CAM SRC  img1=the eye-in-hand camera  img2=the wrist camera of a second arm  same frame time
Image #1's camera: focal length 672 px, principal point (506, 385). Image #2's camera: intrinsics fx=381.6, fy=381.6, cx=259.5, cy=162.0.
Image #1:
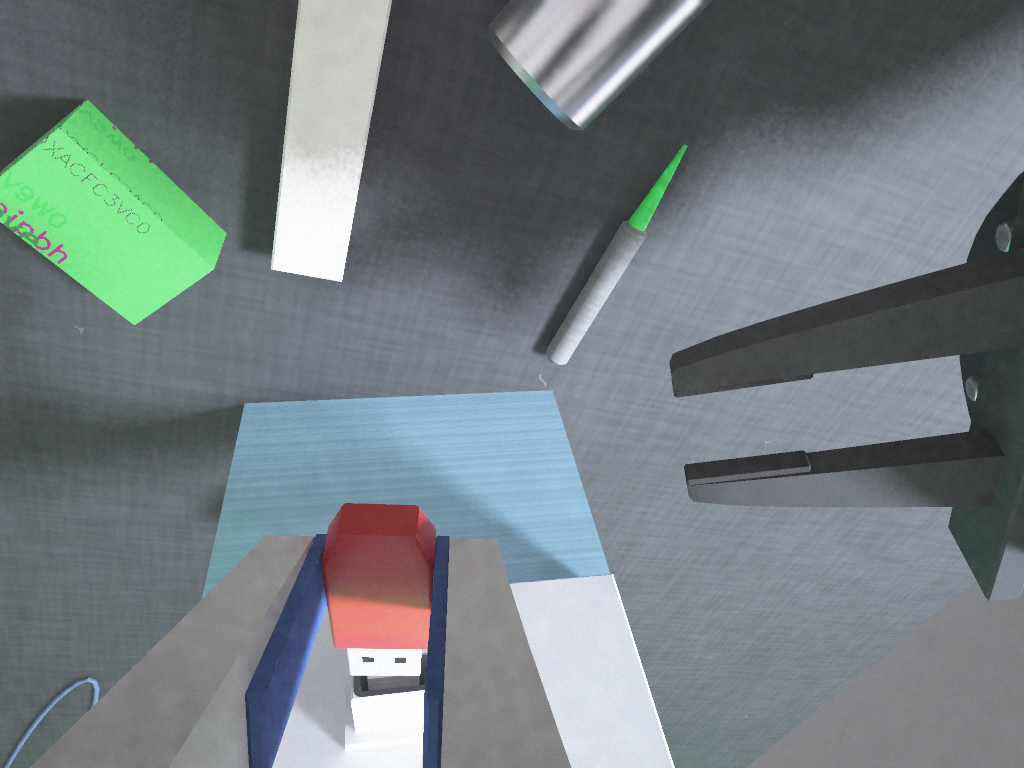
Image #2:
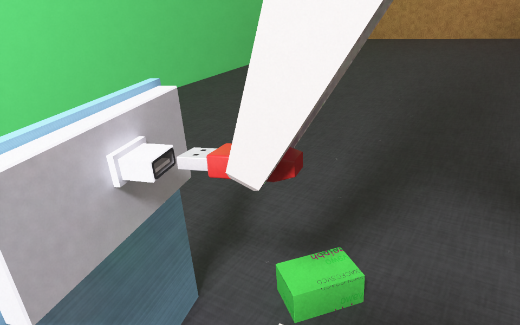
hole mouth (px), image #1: (393, 675)
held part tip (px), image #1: (386, 663)
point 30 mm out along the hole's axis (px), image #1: (386, 580)
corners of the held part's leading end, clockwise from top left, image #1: (353, 651), (421, 651), (420, 676), (349, 675)
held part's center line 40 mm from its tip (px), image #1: (379, 520)
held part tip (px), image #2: (185, 158)
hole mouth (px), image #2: (164, 163)
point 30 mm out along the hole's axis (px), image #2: (243, 169)
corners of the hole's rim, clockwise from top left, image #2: (153, 164), (172, 150), (174, 162), (156, 177)
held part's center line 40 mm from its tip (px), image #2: (298, 164)
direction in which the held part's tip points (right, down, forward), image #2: [-0.94, -0.05, 0.34]
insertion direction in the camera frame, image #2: [-0.95, -0.07, 0.31]
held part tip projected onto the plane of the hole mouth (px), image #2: (164, 156)
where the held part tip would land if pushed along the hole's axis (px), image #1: (388, 687)
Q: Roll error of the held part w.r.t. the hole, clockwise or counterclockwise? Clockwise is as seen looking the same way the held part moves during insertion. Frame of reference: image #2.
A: clockwise
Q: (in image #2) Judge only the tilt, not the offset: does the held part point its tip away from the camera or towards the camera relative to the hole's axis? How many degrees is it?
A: away, 1.4 degrees
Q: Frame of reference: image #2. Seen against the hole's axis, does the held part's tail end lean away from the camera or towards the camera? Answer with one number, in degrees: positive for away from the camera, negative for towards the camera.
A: -1.4
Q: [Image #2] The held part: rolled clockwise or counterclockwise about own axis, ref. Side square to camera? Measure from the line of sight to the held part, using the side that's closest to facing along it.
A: counterclockwise
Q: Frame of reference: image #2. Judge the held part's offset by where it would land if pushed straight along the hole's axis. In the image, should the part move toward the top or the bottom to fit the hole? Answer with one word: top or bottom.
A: bottom
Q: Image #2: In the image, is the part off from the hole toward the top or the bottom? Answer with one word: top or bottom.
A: top
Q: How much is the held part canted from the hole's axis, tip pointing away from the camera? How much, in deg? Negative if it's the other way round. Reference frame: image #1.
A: 1.4
